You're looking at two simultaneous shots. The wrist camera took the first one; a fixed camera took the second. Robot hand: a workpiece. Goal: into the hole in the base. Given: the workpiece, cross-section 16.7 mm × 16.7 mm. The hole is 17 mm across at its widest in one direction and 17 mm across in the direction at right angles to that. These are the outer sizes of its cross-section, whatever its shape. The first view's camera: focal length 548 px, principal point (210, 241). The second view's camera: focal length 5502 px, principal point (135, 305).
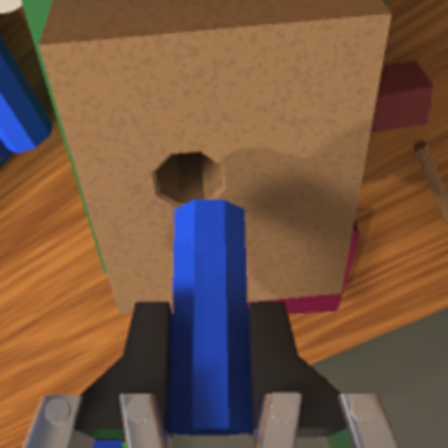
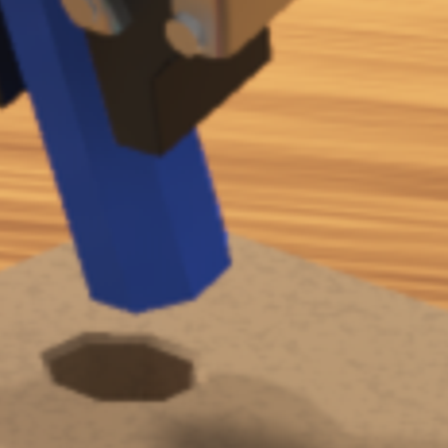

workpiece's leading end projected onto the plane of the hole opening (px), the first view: (206, 179)
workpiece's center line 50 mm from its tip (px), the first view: (210, 430)
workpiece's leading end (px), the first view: (209, 215)
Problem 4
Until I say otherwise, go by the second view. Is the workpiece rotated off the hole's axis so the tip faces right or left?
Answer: right
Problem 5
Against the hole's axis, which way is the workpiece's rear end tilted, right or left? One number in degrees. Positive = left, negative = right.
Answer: 16
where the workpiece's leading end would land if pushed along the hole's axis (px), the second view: (153, 377)
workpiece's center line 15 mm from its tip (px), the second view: (128, 161)
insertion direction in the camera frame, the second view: [-0.05, 0.91, 0.40]
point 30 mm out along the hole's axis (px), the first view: (195, 266)
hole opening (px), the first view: (189, 181)
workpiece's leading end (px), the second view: (159, 265)
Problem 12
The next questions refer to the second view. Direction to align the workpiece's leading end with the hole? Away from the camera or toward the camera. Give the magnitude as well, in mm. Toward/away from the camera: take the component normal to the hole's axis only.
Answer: away, 2.6 mm
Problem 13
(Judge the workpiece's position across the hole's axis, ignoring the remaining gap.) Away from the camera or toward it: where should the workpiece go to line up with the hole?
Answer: Away from it
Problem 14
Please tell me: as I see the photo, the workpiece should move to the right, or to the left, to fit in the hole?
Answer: To the left
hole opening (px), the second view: (123, 366)
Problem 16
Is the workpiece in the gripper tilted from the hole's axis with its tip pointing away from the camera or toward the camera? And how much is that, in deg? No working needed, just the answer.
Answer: away, 13°
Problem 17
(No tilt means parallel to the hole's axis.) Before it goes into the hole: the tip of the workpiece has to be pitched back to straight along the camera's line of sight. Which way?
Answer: Toward the lens
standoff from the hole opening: 14.1 mm
